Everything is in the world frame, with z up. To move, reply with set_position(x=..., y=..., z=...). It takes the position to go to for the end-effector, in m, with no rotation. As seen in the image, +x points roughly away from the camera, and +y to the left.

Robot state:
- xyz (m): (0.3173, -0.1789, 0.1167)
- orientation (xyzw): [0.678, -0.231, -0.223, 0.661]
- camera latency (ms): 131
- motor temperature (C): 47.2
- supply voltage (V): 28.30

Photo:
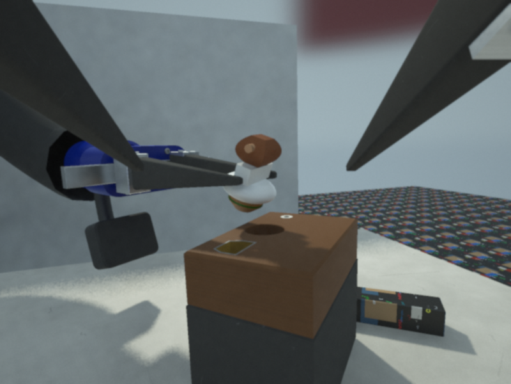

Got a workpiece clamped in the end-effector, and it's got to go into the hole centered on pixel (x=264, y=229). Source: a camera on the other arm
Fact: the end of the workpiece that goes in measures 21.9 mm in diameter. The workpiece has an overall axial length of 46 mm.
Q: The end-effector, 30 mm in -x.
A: set_position(x=0.2873, y=-0.1789, z=0.1167)
